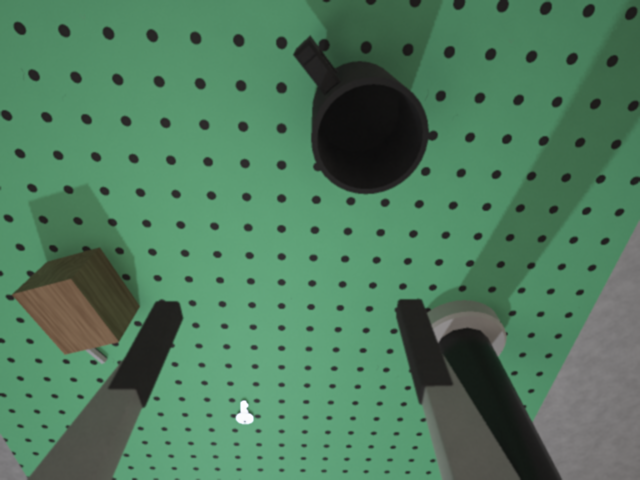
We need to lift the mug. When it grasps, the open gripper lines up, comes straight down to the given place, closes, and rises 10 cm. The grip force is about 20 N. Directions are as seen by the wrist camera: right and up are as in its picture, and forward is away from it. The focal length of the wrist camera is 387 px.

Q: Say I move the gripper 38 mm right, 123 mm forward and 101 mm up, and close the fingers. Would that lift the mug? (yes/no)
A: yes

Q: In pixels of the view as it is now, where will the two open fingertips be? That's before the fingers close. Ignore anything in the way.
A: [303, 127] and [417, 126]

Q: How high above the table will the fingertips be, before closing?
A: 37 mm

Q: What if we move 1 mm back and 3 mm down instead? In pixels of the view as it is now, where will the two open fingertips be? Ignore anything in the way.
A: [181, 318] and [396, 316]

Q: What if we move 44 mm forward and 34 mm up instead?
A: [215, 221] and [378, 220]

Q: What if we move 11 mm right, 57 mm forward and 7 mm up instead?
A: [243, 276] and [395, 274]

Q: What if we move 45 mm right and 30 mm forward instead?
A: [309, 297] and [484, 295]
